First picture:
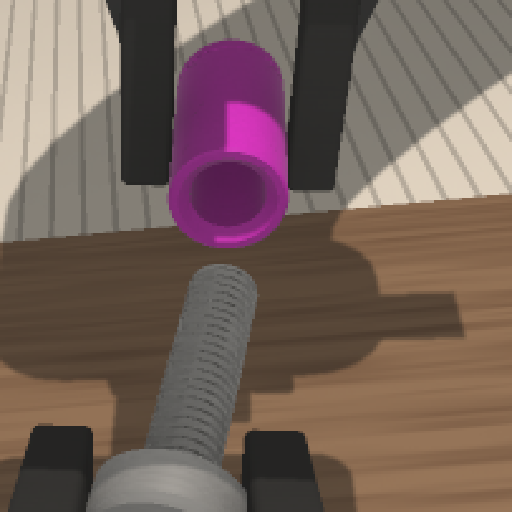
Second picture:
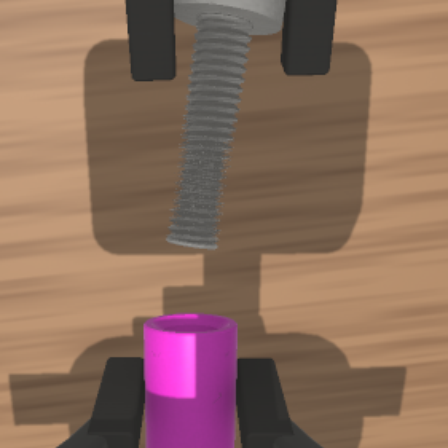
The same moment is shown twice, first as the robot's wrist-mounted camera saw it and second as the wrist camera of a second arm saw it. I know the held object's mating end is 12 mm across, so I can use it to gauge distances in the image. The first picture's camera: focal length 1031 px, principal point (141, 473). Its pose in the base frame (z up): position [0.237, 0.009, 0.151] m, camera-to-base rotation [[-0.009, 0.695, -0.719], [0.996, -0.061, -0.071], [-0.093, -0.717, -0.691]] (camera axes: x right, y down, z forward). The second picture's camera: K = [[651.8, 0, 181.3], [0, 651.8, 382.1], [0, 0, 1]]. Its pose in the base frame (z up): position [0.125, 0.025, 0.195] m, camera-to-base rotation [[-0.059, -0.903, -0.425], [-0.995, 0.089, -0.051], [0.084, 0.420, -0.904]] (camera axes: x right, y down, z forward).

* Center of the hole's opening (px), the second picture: (190, 322)
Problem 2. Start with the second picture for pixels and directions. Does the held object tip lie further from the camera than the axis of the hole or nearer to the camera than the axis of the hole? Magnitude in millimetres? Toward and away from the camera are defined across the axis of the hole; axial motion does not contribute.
5.5 mm further
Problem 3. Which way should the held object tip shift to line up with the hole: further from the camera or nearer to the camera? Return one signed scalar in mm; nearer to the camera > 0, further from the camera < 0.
5.5
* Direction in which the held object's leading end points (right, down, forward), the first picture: [0.21, -0.77, 0.60]
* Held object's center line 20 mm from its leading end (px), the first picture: (202, 374)
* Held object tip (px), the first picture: (223, 289)
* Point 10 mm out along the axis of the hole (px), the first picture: (227, 238)
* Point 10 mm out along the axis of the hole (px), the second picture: (190, 277)
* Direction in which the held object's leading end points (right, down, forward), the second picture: [-0.15, 0.94, 0.30]
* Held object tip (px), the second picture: (191, 244)
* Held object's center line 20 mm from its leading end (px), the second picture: (205, 150)
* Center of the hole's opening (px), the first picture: (227, 202)
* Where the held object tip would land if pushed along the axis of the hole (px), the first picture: (225, 227)
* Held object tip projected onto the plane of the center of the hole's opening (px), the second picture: (191, 317)
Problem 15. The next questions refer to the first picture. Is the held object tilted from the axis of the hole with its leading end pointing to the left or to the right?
Right
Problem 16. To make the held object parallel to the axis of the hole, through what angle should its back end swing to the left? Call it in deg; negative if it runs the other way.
-9
